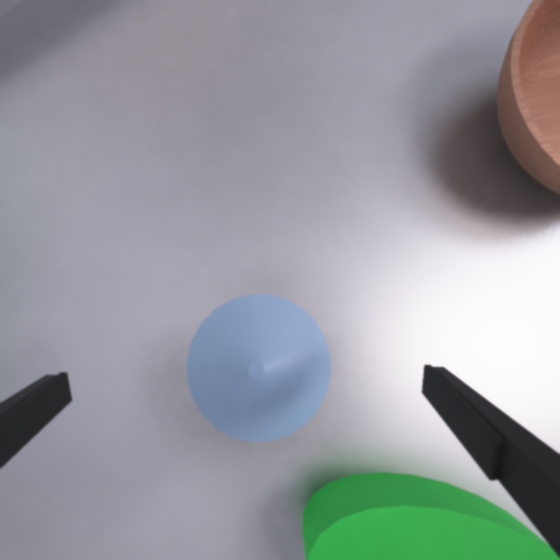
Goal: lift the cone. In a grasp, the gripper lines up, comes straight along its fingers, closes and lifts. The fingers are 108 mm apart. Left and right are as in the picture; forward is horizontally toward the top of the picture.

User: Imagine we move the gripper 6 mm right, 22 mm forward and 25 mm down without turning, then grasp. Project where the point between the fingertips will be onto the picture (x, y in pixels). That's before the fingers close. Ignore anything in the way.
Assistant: (268, 313)

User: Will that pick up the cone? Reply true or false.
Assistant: false

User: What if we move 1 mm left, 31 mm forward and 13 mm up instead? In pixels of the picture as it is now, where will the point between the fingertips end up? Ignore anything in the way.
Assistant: (241, 278)

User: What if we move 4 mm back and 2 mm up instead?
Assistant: (246, 395)

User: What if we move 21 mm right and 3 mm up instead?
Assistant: (314, 382)

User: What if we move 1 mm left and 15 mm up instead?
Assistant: (238, 392)
